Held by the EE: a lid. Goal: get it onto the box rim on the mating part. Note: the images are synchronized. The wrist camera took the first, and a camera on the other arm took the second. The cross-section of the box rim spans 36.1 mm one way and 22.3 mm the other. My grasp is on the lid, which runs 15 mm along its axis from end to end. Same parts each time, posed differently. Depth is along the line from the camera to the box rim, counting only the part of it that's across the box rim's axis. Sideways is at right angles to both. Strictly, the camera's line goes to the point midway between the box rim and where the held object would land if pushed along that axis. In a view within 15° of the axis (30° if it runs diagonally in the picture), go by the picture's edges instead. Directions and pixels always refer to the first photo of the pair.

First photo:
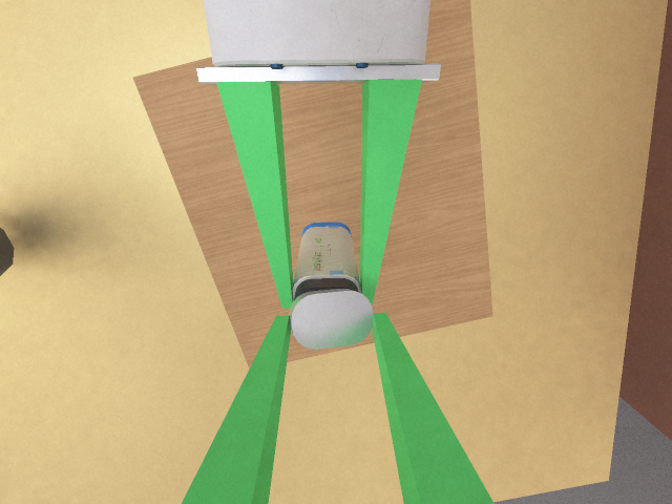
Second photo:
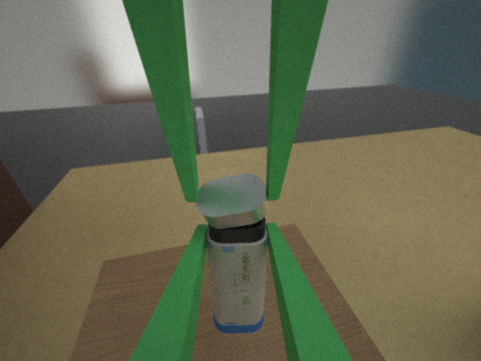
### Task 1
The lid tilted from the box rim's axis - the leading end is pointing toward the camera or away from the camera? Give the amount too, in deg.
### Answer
27.9 degrees away
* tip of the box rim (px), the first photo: (327, 304)
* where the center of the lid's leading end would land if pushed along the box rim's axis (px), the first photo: (327, 304)
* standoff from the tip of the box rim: 9.3 mm

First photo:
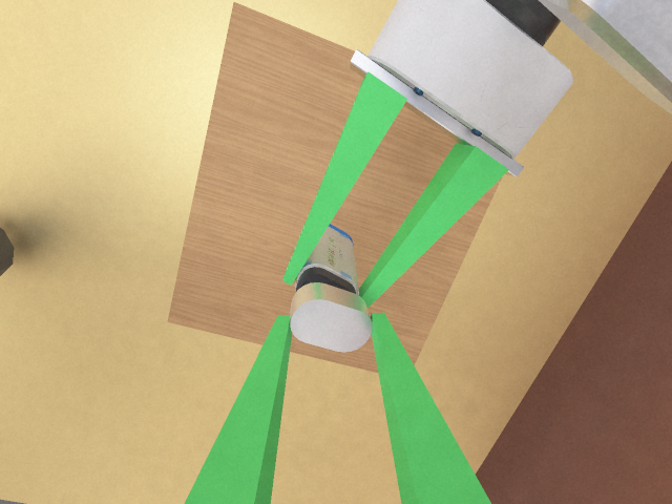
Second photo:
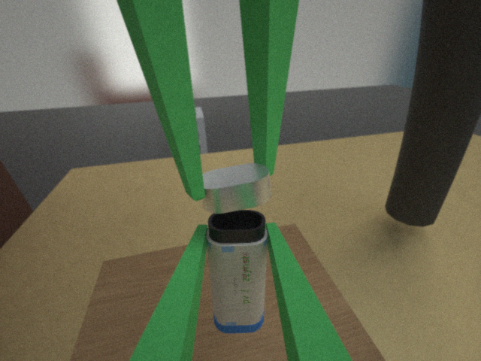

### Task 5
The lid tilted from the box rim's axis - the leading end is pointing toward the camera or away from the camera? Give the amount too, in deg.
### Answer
3.1 degrees toward
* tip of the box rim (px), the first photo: (326, 297)
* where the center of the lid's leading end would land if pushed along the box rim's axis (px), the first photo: (330, 290)
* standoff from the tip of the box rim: 18.1 mm

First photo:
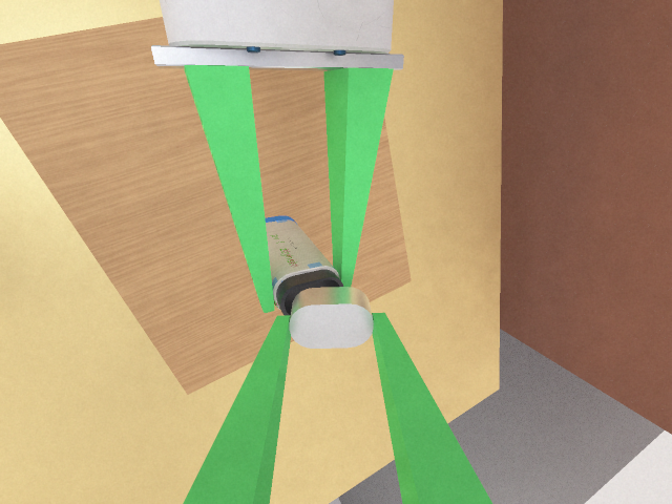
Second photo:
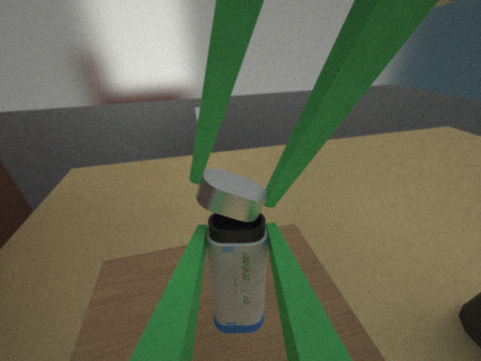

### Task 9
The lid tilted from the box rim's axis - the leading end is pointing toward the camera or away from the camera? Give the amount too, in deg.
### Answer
11.5 degrees away
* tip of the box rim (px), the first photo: (313, 298)
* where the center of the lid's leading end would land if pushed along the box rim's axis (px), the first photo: (322, 296)
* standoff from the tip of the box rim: 11.5 mm

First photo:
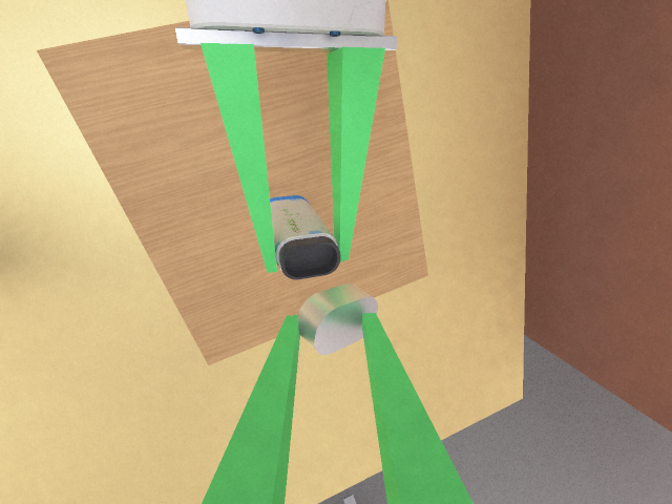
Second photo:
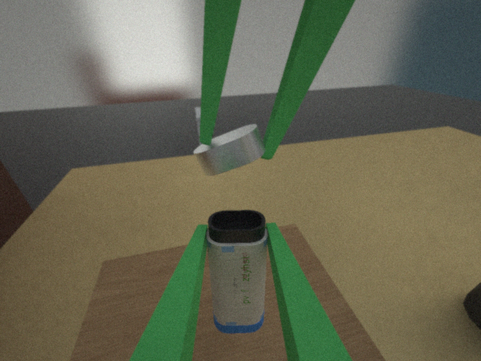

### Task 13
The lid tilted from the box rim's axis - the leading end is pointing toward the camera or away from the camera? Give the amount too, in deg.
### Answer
9.1 degrees toward
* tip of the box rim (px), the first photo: (311, 261)
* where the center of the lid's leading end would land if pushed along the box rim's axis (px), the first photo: (313, 275)
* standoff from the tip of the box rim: 35.5 mm

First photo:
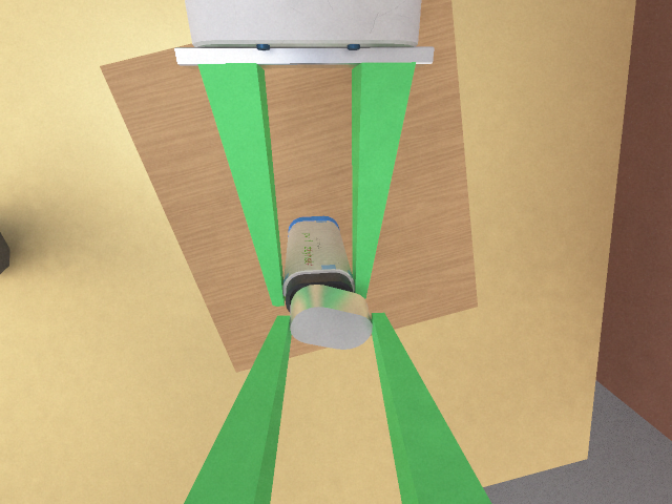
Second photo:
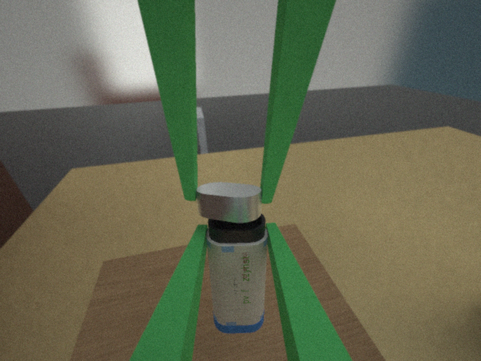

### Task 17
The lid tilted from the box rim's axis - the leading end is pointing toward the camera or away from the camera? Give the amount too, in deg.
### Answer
10.1 degrees toward
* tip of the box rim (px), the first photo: (320, 300)
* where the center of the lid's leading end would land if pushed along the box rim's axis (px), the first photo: (328, 300)
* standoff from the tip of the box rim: 5.7 mm

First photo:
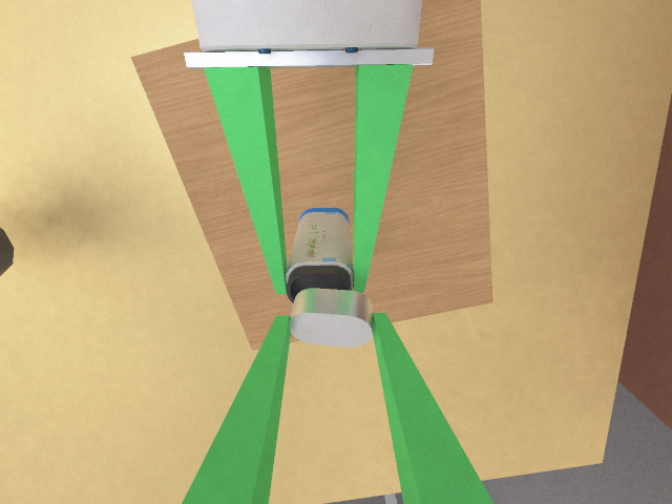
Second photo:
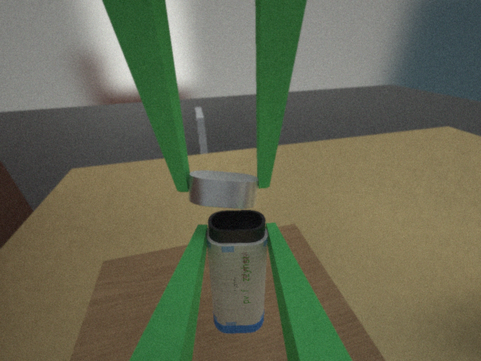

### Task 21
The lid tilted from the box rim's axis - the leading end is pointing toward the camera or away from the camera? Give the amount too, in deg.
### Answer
13.2 degrees toward
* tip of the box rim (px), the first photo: (318, 291)
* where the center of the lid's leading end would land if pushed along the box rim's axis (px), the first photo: (333, 288)
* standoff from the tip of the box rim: 15.2 mm
